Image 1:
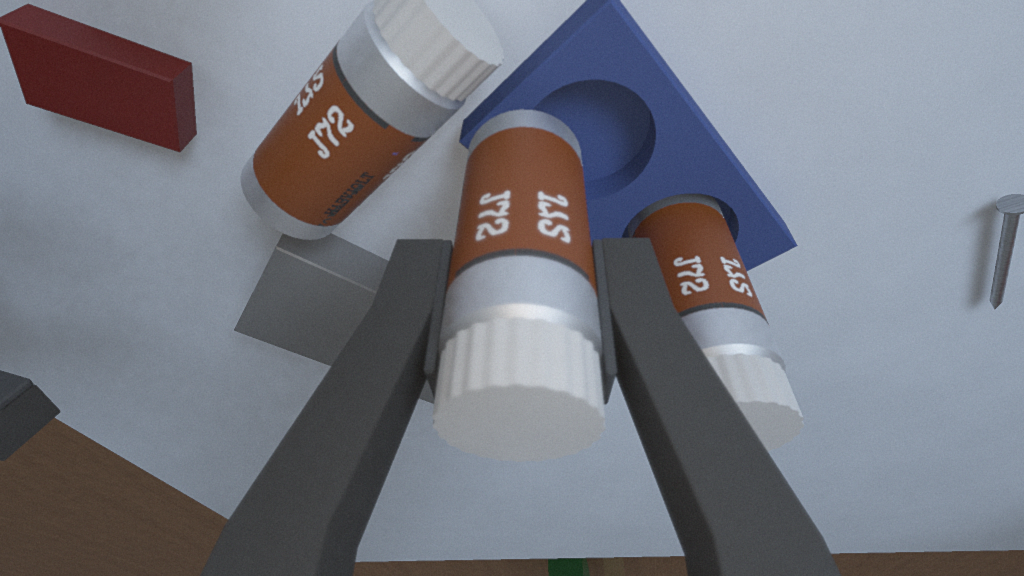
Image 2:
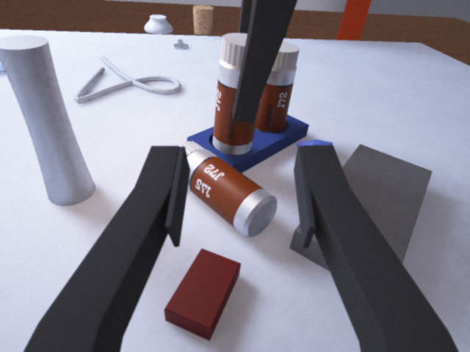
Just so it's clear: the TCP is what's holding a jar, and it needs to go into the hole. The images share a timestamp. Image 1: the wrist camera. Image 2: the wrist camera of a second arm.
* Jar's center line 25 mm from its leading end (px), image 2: (236, 115)
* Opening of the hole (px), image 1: (587, 145)

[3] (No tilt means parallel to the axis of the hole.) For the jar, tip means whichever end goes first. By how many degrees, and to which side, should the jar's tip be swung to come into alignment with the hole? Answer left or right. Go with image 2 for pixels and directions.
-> 2.1 degrees, right
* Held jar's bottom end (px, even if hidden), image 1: (524, 157)
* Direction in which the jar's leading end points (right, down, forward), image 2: [-0.11, 0.77, 0.62]
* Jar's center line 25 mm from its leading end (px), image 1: (523, 221)
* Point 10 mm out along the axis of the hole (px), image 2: (232, 129)
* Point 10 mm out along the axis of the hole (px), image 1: (590, 166)
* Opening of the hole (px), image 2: (231, 140)

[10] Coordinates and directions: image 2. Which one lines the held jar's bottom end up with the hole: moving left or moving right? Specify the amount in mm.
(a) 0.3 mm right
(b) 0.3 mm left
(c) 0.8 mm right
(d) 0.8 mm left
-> d

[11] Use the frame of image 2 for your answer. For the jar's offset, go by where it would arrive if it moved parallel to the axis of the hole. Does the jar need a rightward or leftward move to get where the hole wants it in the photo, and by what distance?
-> Leftward, 0.8 mm

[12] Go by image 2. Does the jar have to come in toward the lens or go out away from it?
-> out

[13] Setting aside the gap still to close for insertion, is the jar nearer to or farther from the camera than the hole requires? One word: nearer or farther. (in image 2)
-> nearer
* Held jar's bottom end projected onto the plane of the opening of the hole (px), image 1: (524, 145)
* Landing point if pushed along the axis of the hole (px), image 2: (231, 152)
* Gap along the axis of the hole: 6.3 mm

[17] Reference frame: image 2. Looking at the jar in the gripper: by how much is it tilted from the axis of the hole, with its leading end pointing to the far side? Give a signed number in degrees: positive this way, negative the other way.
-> -0.1
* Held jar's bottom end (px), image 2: (232, 145)
